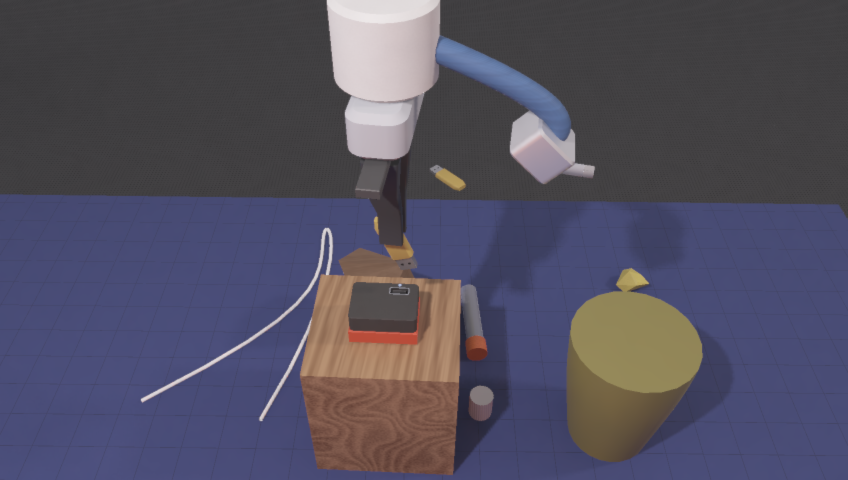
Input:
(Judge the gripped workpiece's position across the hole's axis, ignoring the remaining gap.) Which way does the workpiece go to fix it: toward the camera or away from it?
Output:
Toward the camera, 1.8 mm.
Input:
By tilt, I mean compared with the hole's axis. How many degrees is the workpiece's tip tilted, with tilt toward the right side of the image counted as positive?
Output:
21°
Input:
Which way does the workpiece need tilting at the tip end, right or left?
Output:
Left
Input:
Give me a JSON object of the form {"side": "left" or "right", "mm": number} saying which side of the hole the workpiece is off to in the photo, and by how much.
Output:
{"side": "right", "mm": 7.3}
